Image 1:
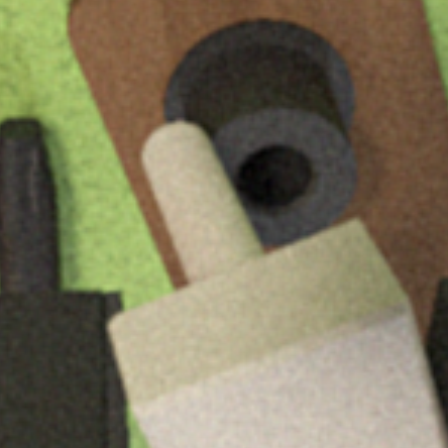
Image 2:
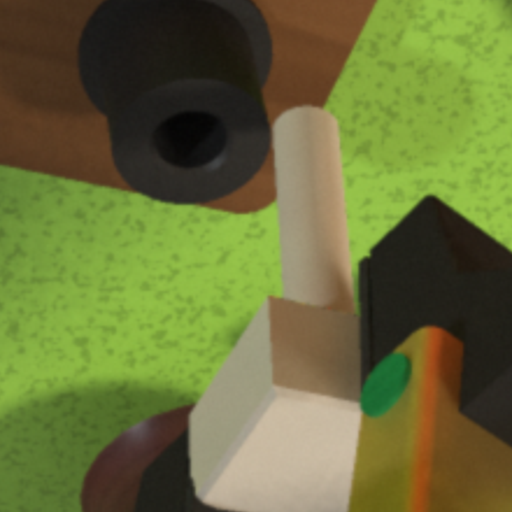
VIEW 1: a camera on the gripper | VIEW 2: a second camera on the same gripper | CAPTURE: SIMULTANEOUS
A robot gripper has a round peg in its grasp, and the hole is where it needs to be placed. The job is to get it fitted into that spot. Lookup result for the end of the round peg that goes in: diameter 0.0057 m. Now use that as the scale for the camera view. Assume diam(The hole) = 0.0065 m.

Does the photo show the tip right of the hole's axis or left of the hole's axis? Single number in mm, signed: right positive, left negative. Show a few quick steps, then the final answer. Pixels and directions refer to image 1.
Tip at x=176, y=153, hole at x=275, y=180
Gap along the axis ≈ 3.5 mm
Pushed straight in, it lands at x=174, y=131
Its miss has a component of 91.8 px left
Scale that way ≈ 11.65 px/mm
Offset = 91.8 / 11.65 = 7.9 mm
Answer: -7.9
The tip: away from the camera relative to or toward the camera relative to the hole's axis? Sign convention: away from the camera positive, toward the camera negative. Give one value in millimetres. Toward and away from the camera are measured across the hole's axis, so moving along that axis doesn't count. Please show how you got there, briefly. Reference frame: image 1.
Image 1: tip at x=176, y=153, hole at x=275, y=180
Image 2: tip at x=305, y=129, hole at x=191, y=143
Let g be the gap along the axis, d the offset away from image 1's camera, and s the offset to the right in image 1
s ≈ -7.9 mm
In image 1 it looks -3.9 mm out along the axis: 0.55 g + 0.83 d + 0.05 s = -3.9
In image 2 it looks 0.5 mm out along the axis: 0.63 g - 0.47 d + 0.61 s = 0.5
Solving: g = 3.5 mm, d = -6.6 mm
Answer: -6.6
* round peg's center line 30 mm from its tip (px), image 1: x=282, y=395
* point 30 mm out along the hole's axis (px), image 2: x=236, y=386
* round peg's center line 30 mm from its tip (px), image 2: x=327, y=412
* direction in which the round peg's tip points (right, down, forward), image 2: [-0.06, -0.79, 0.60]
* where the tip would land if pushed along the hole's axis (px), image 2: x=299, y=104
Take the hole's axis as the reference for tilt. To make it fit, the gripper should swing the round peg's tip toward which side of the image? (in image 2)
Left
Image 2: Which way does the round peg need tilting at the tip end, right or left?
Left
